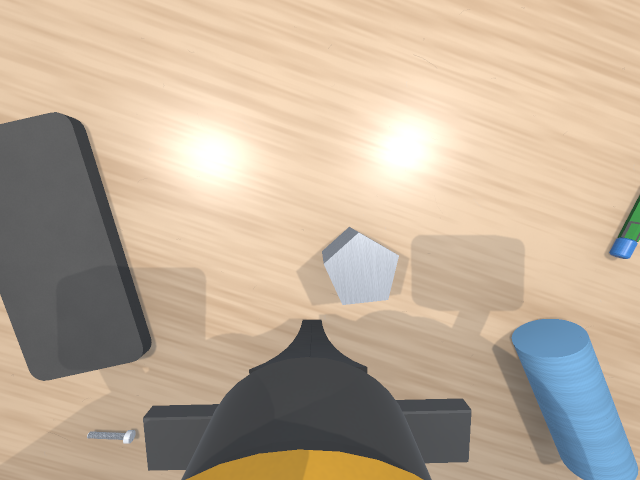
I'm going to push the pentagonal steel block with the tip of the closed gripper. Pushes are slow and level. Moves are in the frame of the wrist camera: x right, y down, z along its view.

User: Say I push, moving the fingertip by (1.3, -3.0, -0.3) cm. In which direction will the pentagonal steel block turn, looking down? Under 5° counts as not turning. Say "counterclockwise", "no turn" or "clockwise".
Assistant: clockwise
